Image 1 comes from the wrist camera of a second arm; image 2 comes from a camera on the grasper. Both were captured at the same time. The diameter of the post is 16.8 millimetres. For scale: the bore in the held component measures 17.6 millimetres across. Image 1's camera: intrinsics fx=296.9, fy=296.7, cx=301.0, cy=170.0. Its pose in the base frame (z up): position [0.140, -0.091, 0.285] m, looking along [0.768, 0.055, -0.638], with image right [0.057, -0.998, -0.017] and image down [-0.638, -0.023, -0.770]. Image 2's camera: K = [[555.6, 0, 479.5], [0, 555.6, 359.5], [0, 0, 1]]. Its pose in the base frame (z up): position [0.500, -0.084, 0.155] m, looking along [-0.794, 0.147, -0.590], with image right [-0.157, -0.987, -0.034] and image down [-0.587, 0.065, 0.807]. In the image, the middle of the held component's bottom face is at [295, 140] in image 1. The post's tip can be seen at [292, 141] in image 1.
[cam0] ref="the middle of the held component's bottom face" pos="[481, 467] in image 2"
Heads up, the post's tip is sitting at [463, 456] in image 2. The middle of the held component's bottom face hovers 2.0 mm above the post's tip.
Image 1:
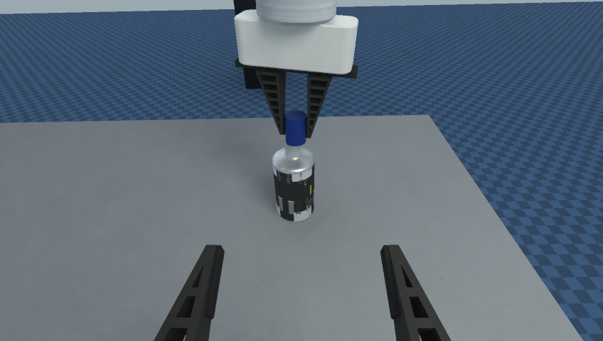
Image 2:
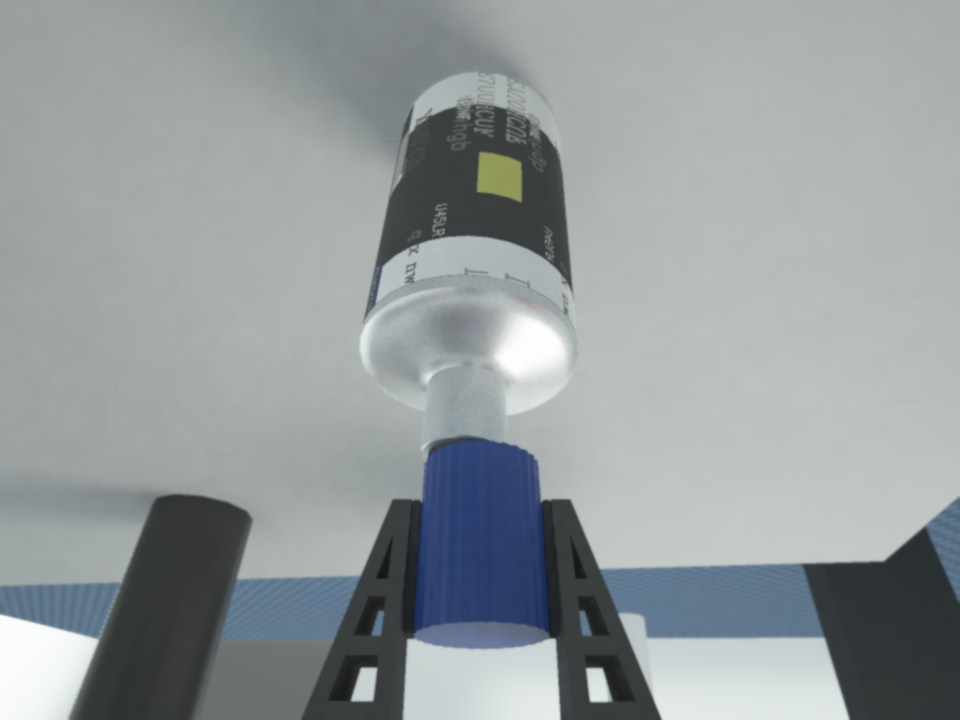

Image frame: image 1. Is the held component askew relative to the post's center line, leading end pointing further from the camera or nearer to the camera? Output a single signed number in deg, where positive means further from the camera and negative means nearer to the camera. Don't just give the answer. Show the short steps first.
If it were straight, the held component would be seen about 56° from end-on
It's seen about 56° from end-on
Its tail end leans 56 - 56 = 0°
=> 0
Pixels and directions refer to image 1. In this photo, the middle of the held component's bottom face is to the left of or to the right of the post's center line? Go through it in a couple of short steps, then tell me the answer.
Leading end at [295, 140], post at [292, 141]
Gap along the axis ≈ 2.0 mm
Pushed straight on, it lands at [295, 142]
Its miss has a component of 3.3 px to the right
Scale that way ≈ 0.94 px/mm
Offset = 3.3 / 0.94 = 3.5 mm
=> right
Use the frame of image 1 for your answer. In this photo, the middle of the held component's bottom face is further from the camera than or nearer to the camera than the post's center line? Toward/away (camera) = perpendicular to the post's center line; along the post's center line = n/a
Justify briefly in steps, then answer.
Image 1: leading end at [295, 140], post at [292, 141]
Image 2: leading end at [481, 467], post at [463, 456]
Let g be the gap along the axis, d the offset away from image 1's camera, and s the offset to the right in image 1
s ≈ 3.5 mm
In image 1 it looks 1.0 mm out along the axis: 0.83 g + 0.56 d = 1.0
In image 2 it looks 1.9 mm out along the axis: 0.9 g - 0.42 d - 0.13 s = 1.9
Solving: g = 2.0 mm, d = -1.2 mm
=> nearer
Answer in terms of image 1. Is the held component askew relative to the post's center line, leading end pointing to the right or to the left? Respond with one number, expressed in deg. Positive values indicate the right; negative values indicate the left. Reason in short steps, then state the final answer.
Leading end at [295, 140]
20 mm back along its center line: [295, 124]
If it were straight, that would be at [295, 124]
The difference has a component of 0.7 px to the right
At about 0.98 px/mm, that's 0.7 / 0.98 = 0.7 mm
Its tail end leans asin(0.7 / 20) = 2° that way, so its leading end points to the left
=> -2
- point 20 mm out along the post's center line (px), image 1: [291, 125]
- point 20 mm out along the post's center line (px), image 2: [457, 561]
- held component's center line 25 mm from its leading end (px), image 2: [481, 605]
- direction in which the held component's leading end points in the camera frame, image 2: [0.00, -0.80, 0.60]
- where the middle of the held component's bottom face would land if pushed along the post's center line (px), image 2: [481, 458]
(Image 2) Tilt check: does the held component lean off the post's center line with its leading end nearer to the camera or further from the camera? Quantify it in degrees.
further, 1 degree
